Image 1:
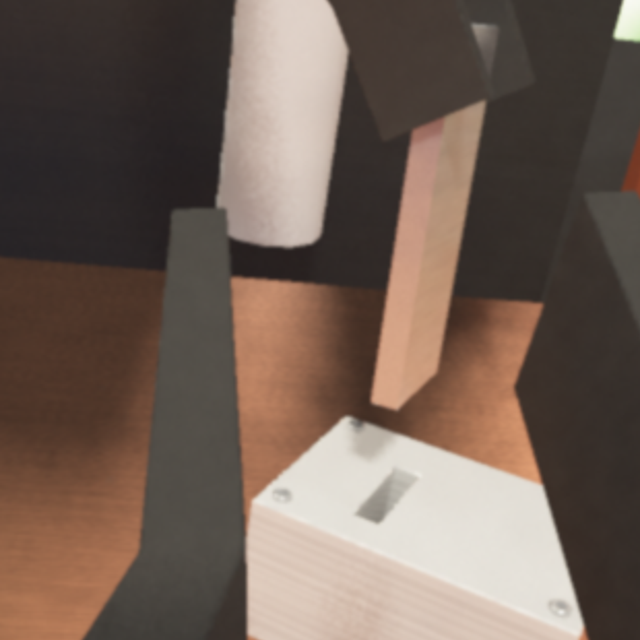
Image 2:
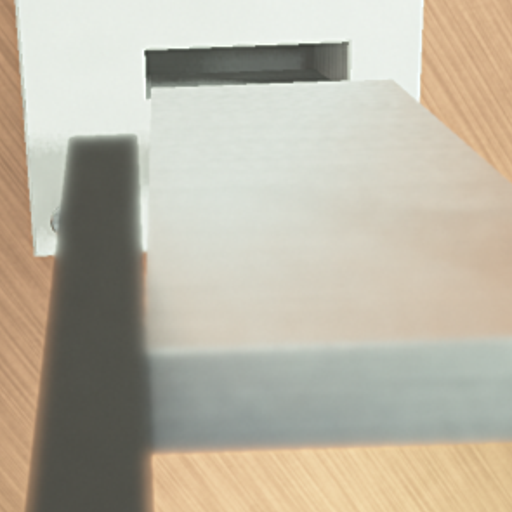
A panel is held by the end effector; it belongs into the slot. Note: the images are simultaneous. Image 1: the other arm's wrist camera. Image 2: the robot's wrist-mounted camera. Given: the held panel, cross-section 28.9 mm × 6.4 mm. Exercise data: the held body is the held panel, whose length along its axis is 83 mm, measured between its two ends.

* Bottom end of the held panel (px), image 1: [405, 387]
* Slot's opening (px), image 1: [387, 493]
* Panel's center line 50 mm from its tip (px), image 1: [439, 183]
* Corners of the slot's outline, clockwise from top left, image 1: [395, 465], [419, 474], [379, 524], [353, 513]
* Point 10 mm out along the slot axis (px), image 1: [395, 460]
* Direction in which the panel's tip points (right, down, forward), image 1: [-0.08, 0.91, 0.41]
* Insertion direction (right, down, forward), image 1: [-0.11, 0.89, 0.45]
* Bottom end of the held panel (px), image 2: [271, 110]
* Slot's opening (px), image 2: [246, 71]
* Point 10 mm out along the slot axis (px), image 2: [253, 78]
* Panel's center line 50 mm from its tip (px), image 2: [327, 226]
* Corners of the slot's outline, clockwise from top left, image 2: [144, 50], [348, 42], [348, 91], [146, 99]
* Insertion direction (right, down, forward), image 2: [-0.02, -0.34, 0.94]
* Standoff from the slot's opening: 30.6 mm
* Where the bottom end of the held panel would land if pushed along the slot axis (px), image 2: [247, 81]
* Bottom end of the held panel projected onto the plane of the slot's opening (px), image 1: [382, 491]
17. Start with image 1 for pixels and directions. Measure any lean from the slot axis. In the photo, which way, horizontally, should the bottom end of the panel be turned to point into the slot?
Left
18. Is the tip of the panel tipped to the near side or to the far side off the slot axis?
Near side
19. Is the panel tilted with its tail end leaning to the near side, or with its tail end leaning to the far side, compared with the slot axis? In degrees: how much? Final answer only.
Far side, 2°
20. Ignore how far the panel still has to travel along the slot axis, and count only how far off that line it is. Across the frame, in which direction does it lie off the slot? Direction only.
left
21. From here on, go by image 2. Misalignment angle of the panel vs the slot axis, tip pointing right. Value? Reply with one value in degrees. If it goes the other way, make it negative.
1
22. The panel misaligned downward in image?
Yes
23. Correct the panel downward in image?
No
